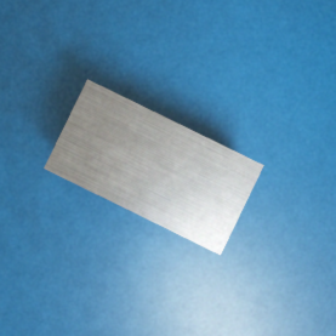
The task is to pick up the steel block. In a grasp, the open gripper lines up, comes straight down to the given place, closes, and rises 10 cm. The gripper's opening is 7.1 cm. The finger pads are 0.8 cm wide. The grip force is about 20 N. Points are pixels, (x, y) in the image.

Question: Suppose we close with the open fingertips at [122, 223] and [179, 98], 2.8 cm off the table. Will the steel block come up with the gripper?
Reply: Yes.
